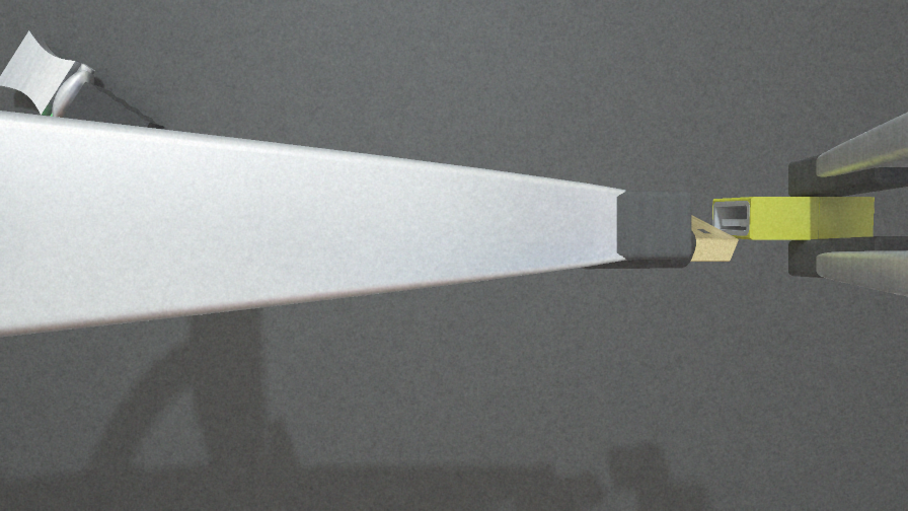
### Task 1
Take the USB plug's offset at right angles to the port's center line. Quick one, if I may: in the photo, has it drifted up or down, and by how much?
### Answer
Down, 3.7 mm

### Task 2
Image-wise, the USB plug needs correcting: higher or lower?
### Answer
Higher

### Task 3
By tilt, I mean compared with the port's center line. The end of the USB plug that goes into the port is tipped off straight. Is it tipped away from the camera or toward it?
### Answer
away

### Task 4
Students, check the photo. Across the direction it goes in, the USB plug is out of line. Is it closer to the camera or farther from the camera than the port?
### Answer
Closer

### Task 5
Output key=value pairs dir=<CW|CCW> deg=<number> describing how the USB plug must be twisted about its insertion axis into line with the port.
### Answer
dir=CCW deg=22

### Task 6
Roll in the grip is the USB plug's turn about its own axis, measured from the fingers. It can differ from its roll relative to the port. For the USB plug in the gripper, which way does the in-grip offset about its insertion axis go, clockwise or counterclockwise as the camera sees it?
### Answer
clockwise
